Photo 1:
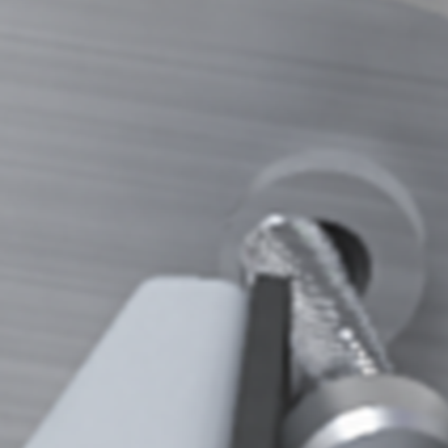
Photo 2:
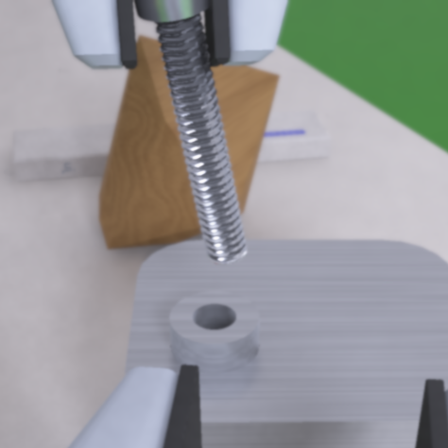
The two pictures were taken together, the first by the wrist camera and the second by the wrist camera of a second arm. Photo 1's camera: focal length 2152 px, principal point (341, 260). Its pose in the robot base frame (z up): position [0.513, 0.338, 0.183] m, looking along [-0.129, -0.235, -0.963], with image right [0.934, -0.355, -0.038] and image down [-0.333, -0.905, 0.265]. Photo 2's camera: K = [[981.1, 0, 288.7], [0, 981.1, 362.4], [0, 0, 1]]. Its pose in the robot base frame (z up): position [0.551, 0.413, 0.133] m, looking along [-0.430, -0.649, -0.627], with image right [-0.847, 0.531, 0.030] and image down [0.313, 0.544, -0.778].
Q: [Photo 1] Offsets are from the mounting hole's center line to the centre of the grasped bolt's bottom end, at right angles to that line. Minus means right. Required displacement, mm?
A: -2.4 mm
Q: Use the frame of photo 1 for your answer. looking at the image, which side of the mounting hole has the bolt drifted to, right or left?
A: left
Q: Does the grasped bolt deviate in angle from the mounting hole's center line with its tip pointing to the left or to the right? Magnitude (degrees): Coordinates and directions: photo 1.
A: 9° left
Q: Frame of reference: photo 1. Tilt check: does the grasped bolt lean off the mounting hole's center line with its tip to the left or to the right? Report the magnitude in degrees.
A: 9° left
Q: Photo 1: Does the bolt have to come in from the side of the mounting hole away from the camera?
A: No
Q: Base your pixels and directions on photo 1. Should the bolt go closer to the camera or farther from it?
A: Farther
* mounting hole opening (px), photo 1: (322, 268)
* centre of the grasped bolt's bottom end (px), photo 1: (286, 260)
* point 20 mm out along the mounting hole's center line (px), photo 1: (306, 359)
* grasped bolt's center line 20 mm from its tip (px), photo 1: (326, 361)
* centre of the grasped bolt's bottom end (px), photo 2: (227, 253)
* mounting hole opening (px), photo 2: (214, 316)
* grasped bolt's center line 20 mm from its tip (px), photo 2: (200, 126)
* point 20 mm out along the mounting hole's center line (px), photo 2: (212, 203)
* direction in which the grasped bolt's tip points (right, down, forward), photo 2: [0.13, 0.75, 0.64]
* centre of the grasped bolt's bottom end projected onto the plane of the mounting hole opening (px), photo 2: (228, 332)
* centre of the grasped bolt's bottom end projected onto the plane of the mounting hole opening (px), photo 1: (299, 204)
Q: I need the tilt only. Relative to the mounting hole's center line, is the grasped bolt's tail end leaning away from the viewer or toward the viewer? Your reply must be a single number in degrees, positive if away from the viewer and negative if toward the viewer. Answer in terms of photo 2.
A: -1
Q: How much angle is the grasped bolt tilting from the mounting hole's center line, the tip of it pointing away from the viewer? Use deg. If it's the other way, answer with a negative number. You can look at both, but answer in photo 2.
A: 1
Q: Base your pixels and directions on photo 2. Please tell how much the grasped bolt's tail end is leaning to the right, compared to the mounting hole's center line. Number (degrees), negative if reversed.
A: -10
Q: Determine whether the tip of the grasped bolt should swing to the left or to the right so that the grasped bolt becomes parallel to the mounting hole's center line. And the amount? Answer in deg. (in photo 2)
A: 10° left
